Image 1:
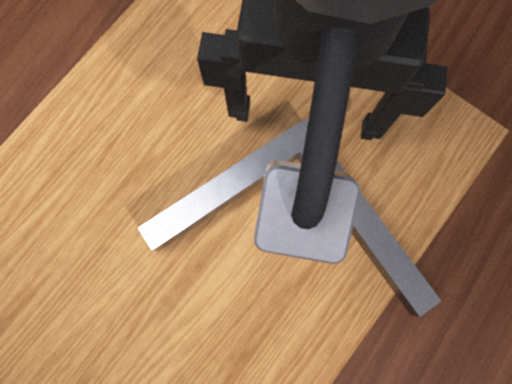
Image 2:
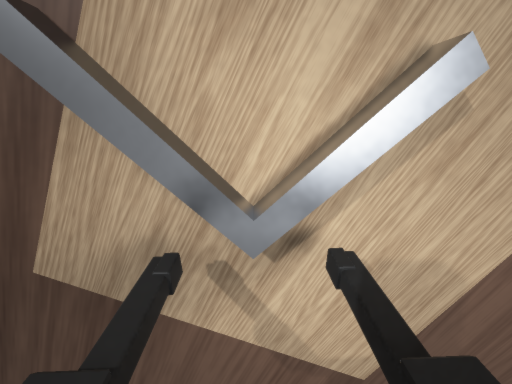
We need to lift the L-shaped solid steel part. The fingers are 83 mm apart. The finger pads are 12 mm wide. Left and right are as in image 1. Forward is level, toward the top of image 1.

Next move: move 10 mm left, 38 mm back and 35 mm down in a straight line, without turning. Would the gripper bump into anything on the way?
Yes.
